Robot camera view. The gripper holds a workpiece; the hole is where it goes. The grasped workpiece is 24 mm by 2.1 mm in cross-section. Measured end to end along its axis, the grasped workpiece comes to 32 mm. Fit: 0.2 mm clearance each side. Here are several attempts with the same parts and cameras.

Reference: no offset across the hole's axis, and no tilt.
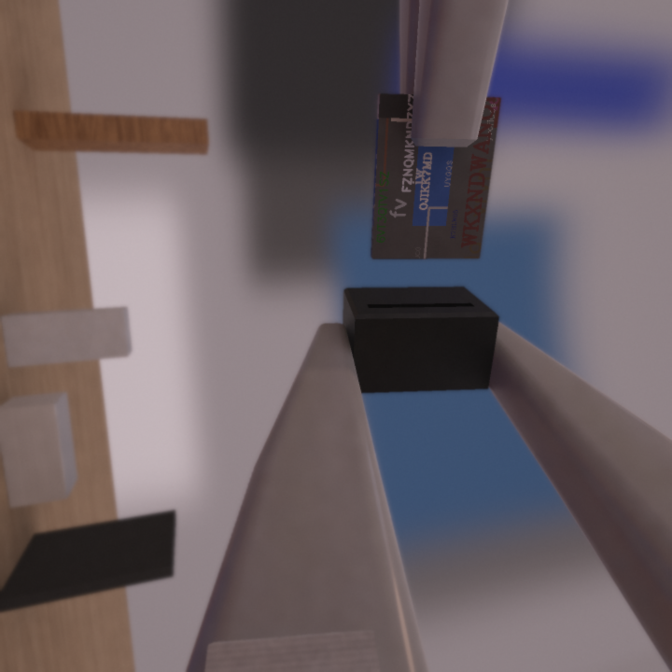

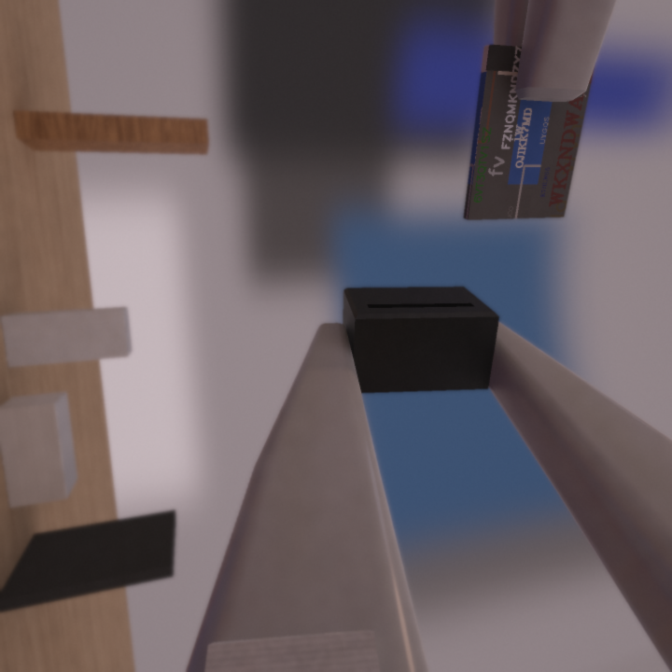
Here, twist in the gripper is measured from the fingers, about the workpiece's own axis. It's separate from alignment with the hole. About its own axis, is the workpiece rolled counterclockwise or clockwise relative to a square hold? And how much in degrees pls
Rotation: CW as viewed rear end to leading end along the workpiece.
Counterclockwise, 10 deg

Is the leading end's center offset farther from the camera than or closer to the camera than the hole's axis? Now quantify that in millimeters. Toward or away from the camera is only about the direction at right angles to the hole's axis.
Farther, 7.8 mm
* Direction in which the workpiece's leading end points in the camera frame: [-0.02, 0.92, 0.39]

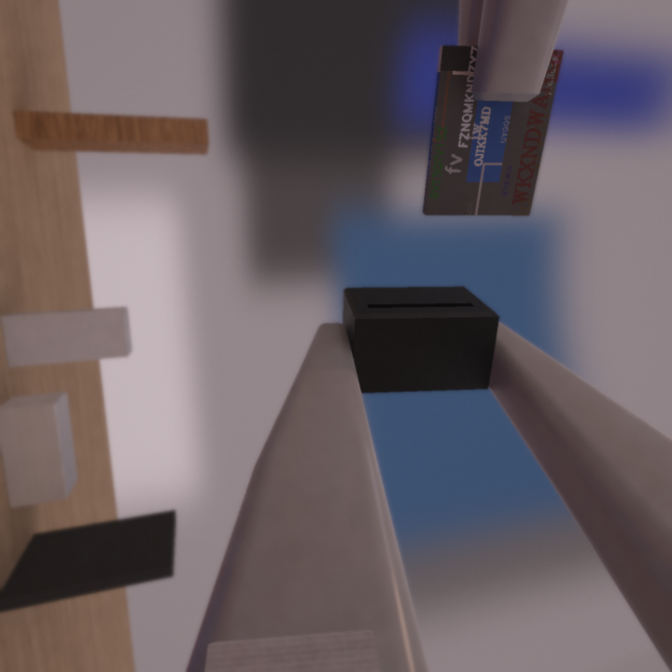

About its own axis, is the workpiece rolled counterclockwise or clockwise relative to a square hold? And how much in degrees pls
0 deg

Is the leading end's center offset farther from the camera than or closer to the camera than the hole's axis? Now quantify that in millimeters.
Farther, 7.9 mm
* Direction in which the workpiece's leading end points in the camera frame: [-0.03, 0.89, 0.45]

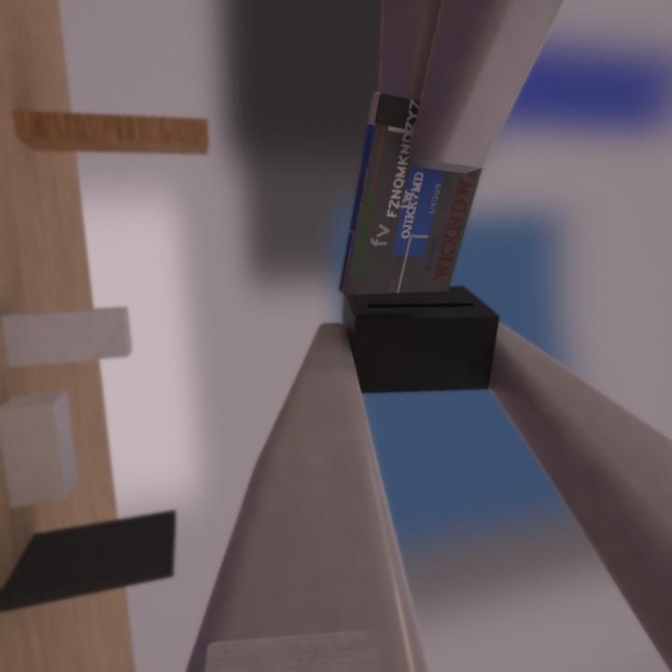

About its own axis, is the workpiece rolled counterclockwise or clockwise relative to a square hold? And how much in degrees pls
0 deg

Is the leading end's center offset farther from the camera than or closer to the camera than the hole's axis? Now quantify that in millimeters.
Closer, 18.1 mm
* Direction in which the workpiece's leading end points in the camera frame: [-0.16, 0.89, 0.42]

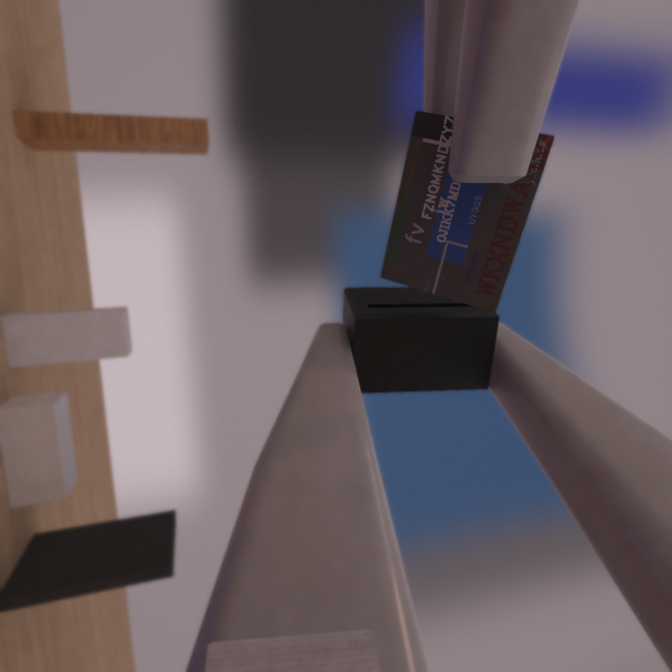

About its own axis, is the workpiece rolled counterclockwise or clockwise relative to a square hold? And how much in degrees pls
Clockwise, 30 deg

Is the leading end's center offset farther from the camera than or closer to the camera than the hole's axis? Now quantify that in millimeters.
Closer, 10.6 mm
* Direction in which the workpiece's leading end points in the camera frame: [-0.16, 0.88, 0.44]
